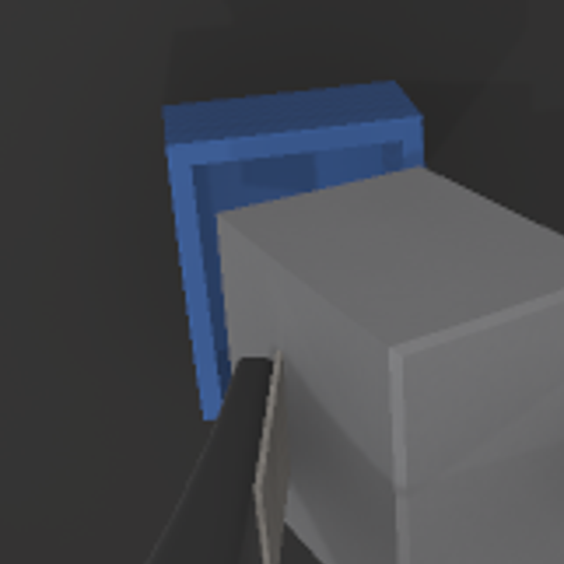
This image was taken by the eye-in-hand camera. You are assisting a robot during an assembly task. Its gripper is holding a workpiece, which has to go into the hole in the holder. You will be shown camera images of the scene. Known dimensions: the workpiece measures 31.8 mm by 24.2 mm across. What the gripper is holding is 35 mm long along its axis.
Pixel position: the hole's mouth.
(309, 277)

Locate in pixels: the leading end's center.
(327, 321)

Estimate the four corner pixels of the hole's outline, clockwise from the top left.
(191, 165), (402, 140), (415, 374), (222, 402)

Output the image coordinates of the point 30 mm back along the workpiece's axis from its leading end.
(488, 444)

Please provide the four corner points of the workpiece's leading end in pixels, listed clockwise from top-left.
(220, 216), (411, 171), (418, 406), (245, 464)

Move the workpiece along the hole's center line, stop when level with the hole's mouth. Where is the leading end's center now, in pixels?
(306, 262)

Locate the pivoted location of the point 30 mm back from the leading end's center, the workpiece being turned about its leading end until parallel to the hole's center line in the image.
(386, 478)

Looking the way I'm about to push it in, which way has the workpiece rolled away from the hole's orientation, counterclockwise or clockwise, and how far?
Clockwise, 2°.

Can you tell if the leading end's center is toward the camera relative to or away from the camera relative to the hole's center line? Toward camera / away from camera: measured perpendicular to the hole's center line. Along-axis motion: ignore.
toward
